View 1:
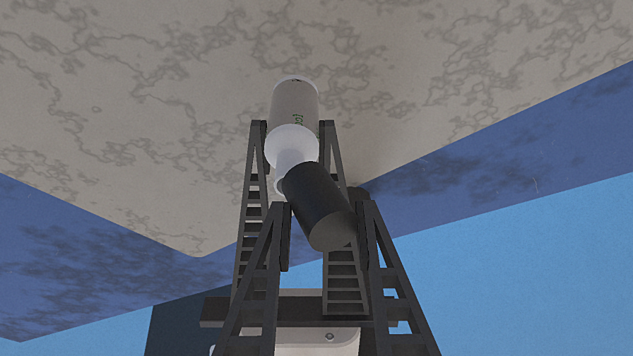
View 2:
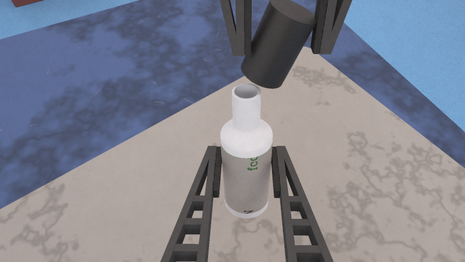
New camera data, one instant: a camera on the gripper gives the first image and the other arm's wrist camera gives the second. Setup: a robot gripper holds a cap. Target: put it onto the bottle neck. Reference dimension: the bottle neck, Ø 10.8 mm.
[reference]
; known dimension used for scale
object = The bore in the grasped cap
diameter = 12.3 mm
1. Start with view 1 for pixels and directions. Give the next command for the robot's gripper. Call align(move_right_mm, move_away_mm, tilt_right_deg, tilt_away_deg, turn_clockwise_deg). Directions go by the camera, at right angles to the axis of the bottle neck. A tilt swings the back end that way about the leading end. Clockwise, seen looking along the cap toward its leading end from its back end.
align(-5.3, 5.8, -22, 2, 0)

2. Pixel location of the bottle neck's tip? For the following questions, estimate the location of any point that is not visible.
(288, 186)

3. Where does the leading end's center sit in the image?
(304, 180)

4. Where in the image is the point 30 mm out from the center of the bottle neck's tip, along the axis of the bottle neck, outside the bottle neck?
(284, 250)

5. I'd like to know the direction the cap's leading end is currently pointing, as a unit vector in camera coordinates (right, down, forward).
[-0.37, -0.59, 0.72]

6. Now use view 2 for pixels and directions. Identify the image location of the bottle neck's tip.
(246, 91)

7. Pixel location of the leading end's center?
(261, 74)

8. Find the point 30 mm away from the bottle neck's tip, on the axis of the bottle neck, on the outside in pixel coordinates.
(246, 9)

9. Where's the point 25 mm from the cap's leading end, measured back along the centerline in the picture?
(292, 12)

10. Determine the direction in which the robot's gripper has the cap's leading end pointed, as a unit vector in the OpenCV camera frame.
[-0.35, 0.70, 0.63]

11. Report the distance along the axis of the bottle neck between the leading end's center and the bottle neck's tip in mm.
3.5 mm

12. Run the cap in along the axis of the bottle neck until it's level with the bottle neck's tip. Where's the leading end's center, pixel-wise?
(261, 82)

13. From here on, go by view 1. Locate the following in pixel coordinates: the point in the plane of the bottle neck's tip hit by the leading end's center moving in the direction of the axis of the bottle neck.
(304, 174)

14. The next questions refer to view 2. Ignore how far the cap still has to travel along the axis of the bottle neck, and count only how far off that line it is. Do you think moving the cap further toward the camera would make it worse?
No

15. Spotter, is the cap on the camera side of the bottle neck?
No
